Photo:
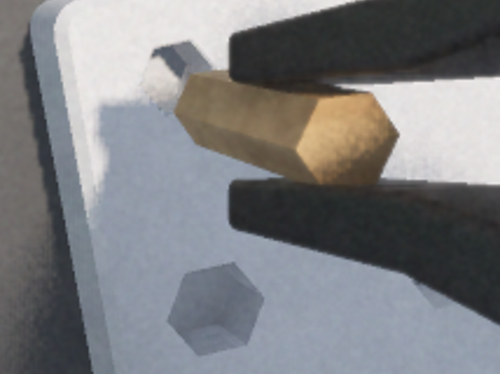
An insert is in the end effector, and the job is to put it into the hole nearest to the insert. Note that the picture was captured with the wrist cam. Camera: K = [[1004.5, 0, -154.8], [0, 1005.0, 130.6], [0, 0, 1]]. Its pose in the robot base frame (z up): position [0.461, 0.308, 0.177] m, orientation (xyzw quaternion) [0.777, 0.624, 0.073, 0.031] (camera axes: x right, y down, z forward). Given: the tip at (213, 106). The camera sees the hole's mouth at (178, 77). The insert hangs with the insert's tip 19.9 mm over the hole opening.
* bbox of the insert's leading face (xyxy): [175, 68, 251, 144]
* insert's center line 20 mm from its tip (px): (283, 125)
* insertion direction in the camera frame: [-0.08, -0.14, 0.99]
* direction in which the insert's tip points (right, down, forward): [-0.08, -0.14, 0.99]
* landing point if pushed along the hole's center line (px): (160, 92)

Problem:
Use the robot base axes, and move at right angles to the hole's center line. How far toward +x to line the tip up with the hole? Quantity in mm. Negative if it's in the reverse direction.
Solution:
-2

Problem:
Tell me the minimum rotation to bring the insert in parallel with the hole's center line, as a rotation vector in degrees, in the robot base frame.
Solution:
[0, 0, 0]

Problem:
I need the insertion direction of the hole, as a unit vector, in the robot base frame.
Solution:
[0.00, 0.00, -1.00]

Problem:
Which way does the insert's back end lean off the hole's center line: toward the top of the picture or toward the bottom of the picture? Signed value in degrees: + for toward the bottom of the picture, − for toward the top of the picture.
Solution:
0

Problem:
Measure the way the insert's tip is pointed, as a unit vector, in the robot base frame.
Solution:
[0.00, 0.00, -1.00]

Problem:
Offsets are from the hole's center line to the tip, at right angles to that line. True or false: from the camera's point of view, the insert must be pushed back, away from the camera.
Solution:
True

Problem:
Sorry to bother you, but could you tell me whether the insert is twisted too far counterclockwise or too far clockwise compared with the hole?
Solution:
Clockwise

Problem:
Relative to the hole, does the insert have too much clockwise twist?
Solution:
Yes.
